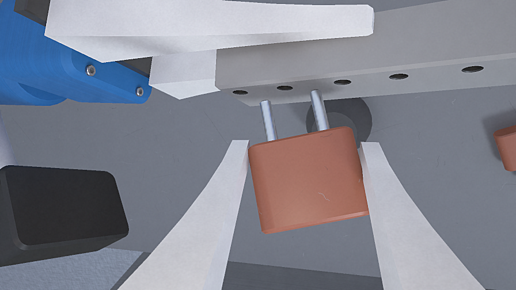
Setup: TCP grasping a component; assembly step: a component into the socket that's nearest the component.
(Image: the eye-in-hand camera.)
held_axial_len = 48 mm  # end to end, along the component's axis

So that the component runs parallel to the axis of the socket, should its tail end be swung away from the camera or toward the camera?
Away
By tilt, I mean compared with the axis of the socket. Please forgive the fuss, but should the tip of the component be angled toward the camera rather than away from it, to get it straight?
Yes
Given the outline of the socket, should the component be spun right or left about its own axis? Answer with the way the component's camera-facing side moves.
Left
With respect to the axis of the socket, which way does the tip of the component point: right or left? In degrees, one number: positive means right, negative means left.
-12
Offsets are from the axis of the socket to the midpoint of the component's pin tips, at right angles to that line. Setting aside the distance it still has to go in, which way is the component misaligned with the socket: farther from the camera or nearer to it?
Nearer
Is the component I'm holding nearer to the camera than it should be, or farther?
It's nearer than it should be.
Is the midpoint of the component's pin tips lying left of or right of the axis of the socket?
Right
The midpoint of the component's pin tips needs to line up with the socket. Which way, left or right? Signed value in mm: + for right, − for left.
-10.6
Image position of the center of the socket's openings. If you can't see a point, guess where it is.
[262, 90]
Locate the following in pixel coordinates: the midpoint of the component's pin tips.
[289, 96]
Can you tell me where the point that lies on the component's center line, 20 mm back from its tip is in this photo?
[300, 147]
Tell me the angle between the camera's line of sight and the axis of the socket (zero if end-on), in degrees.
74
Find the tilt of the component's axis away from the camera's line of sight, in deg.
69
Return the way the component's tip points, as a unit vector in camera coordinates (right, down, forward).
[-0.18, -0.95, 0.26]
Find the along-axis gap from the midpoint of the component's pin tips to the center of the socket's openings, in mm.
3.7
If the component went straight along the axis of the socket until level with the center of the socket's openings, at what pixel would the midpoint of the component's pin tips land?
[290, 86]
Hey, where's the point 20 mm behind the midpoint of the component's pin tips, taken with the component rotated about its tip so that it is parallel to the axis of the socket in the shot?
[288, 149]
